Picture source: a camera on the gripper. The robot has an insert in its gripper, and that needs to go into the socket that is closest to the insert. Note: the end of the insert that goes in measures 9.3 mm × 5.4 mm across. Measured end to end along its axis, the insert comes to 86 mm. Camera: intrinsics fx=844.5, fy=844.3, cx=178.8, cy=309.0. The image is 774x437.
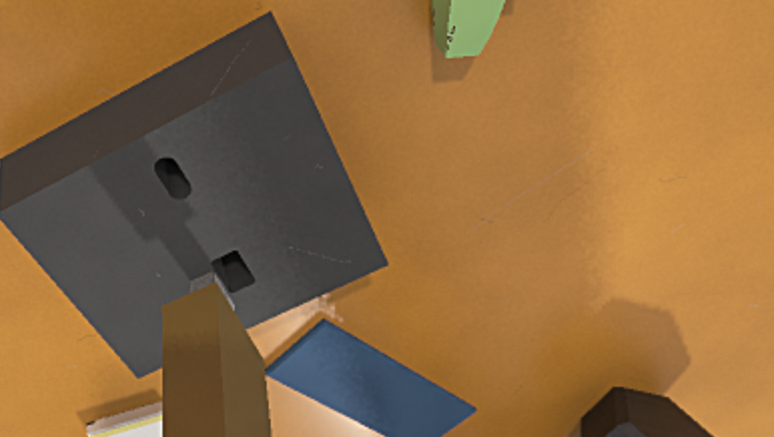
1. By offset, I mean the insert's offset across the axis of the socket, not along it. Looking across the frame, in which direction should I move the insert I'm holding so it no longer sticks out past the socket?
To the right.

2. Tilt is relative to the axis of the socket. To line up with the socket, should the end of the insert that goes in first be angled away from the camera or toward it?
toward

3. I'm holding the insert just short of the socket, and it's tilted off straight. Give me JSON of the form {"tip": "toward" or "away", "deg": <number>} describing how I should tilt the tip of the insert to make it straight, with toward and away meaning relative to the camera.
{"tip": "toward", "deg": 9}

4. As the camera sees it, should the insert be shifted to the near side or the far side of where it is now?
the near side

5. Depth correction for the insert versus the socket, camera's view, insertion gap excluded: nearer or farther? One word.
nearer

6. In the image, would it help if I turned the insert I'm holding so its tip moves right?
No

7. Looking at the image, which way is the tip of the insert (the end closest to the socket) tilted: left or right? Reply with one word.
right
